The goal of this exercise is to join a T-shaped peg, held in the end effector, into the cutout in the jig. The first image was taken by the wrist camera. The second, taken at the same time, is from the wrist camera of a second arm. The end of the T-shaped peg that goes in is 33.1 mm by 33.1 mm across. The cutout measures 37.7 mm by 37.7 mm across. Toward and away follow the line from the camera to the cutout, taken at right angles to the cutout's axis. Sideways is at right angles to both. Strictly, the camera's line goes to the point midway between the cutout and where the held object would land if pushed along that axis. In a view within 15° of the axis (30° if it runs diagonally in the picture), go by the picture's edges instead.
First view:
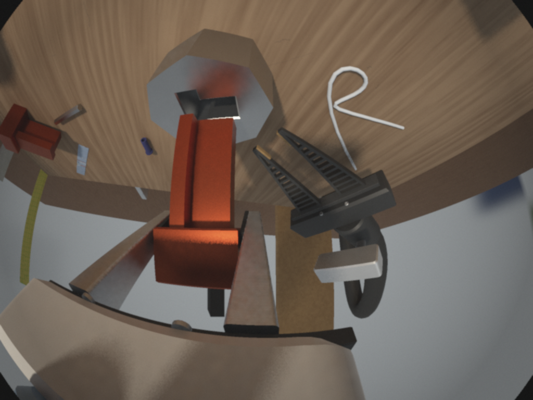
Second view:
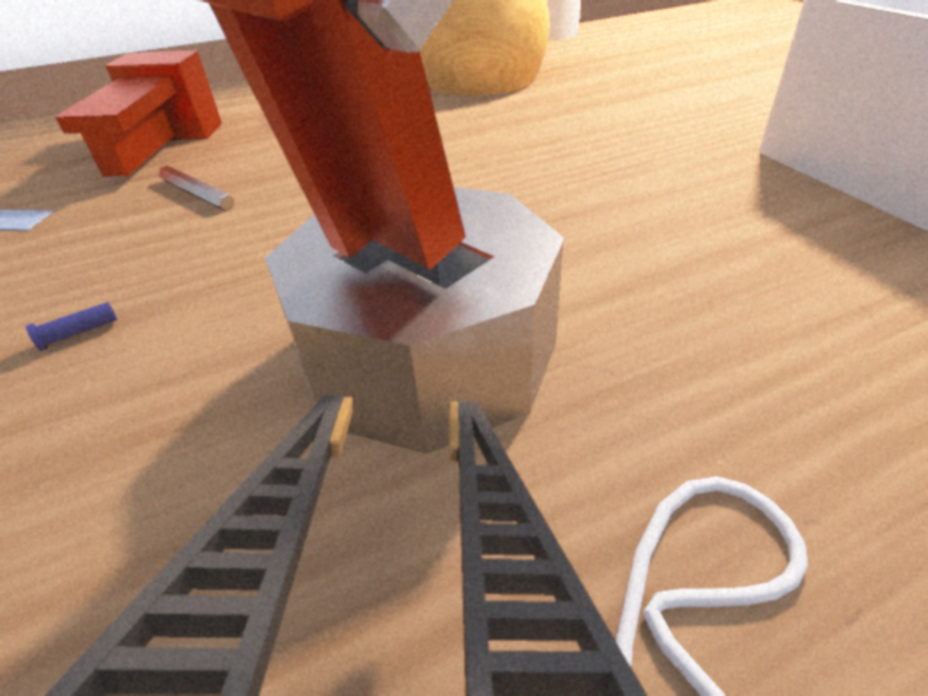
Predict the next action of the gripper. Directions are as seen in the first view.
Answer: Tilt the T-shaped peg's tail end 5 degrees to the left and 11 degrees toward the viewer, pivoting on its tip. Move the T-shaped peg 3.1 mm to the left and 5.1 mm toward the viewer. Then guide it straight in.
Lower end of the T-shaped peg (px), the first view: (211, 124)
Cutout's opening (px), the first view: (209, 110)
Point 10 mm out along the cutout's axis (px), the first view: (207, 120)
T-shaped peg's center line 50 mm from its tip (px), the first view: (206, 197)
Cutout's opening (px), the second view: (423, 249)
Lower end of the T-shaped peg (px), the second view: (407, 233)
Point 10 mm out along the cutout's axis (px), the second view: (420, 220)
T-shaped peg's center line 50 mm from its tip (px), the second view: (345, 56)
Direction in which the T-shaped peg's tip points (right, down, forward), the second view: [0.18, 0.61, 0.77]
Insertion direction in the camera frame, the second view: [0.04, 0.74, 0.67]
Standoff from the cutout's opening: 8.7 mm
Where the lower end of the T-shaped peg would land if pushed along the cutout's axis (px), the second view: (411, 259)
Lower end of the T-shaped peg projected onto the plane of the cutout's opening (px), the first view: (213, 115)
